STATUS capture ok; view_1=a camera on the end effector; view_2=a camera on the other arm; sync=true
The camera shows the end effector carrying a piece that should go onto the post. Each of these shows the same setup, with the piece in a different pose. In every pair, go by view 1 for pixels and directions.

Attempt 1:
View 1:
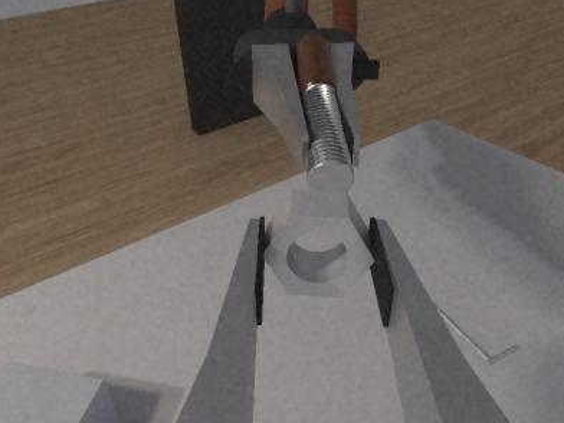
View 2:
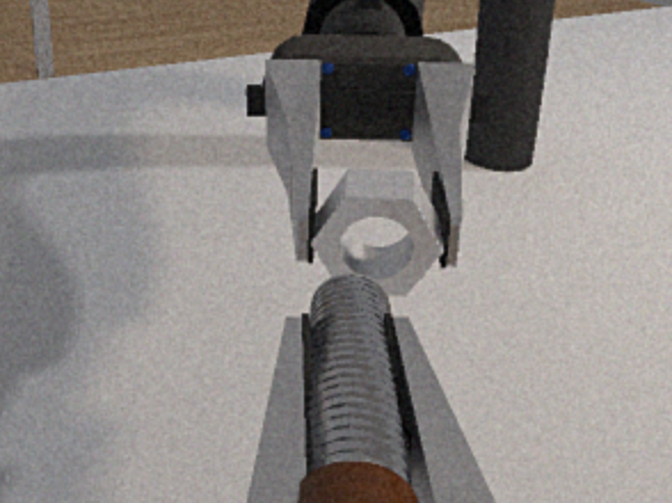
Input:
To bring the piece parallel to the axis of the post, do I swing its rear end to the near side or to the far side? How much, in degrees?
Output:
Far side, 9°
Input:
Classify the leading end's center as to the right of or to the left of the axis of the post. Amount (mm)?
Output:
Left, 7.2 mm
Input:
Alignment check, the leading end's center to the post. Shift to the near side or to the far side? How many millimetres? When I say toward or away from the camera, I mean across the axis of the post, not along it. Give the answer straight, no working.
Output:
Far side, 3.4 mm
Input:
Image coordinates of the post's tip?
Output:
x=330, y=180
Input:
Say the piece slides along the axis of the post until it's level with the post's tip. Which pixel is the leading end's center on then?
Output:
x=312, y=175
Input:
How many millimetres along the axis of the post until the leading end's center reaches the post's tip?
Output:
30.8 mm

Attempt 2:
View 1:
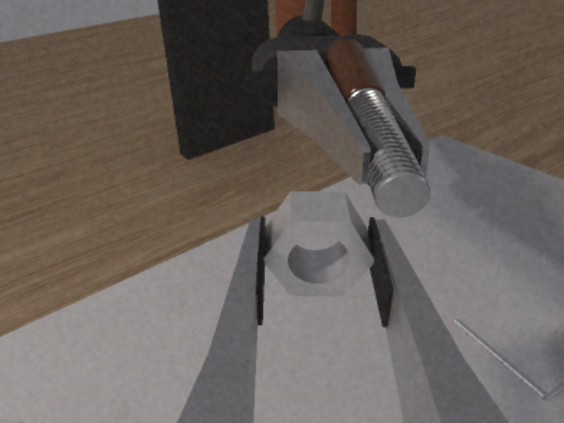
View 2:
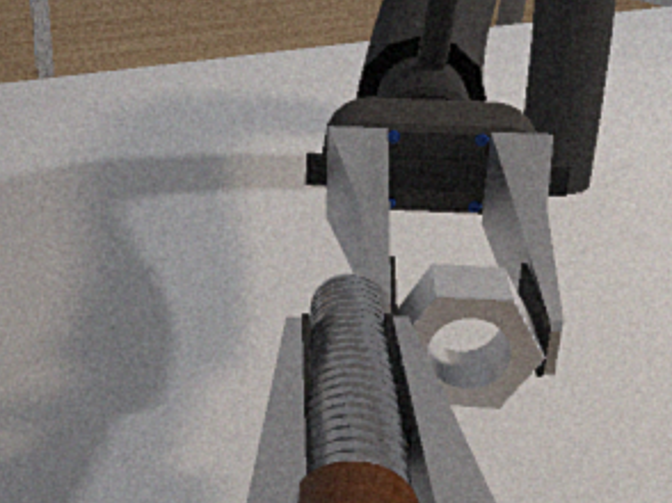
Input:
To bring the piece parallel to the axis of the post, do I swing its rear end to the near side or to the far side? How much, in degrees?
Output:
Far side, 3°
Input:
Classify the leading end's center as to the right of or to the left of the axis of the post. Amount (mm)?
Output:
Left, 32.2 mm
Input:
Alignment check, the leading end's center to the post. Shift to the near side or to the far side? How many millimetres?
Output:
Near side, 3.3 mm
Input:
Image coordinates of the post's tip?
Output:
x=403, y=197
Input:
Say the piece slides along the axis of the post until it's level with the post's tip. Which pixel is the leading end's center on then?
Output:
x=315, y=226
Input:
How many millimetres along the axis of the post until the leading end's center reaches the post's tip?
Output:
1.2 mm
